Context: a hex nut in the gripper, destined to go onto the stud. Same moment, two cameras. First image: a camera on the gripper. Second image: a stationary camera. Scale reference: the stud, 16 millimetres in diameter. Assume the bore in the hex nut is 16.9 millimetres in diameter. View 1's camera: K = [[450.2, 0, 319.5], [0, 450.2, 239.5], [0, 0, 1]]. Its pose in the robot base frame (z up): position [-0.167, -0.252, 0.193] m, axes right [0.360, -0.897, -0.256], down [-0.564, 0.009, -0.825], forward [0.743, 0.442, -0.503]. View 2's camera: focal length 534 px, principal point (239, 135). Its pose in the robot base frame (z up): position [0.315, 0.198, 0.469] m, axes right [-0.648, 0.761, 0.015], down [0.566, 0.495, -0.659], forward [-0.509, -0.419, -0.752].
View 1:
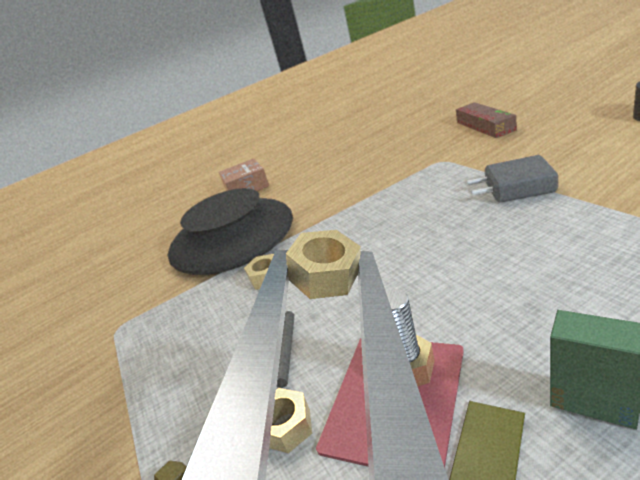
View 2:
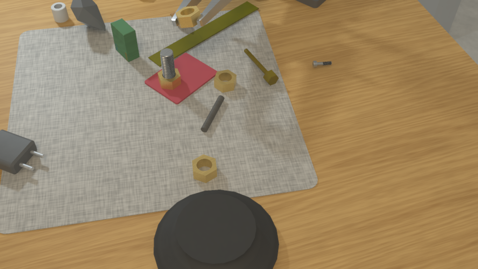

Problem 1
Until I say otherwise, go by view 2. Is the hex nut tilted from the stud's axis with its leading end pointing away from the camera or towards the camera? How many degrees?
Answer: towards, 11°
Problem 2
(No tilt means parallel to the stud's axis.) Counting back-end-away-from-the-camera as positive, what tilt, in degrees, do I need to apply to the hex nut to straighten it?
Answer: -11 degrees
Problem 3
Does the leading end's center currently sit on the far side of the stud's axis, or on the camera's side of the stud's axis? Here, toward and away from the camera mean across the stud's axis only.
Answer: far side
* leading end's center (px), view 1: (323, 276)
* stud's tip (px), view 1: (391, 298)
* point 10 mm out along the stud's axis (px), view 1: (388, 282)
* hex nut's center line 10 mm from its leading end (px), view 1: (323, 257)
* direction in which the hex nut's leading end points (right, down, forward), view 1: [0.00, 0.81, 0.59]
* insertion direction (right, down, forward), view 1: [0.26, 0.83, 0.50]
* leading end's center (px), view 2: (190, 22)
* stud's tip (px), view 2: (166, 52)
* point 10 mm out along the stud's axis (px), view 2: (165, 45)
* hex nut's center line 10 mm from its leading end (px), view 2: (188, 14)
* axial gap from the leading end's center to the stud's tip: 35.7 mm
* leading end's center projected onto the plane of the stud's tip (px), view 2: (192, 46)
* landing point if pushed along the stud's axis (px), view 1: (343, 338)
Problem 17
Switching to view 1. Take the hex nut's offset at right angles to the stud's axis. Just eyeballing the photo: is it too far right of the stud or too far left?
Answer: It's too far left.
